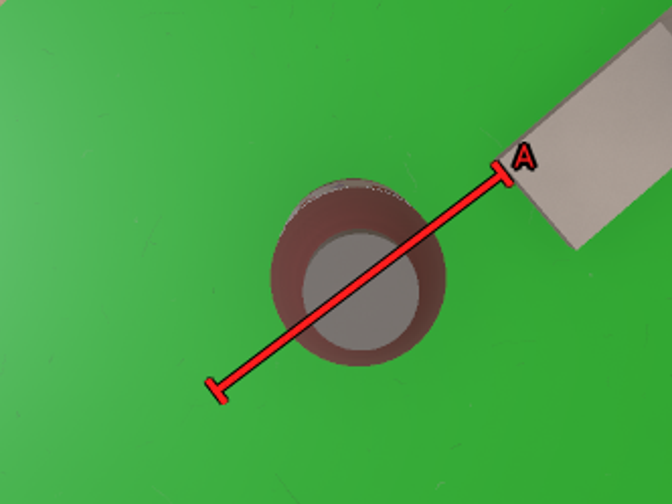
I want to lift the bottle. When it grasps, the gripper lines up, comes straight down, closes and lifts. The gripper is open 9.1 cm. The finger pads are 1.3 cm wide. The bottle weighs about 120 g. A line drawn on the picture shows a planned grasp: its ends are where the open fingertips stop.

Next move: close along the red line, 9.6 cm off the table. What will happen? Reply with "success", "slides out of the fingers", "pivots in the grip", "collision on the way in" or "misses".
success
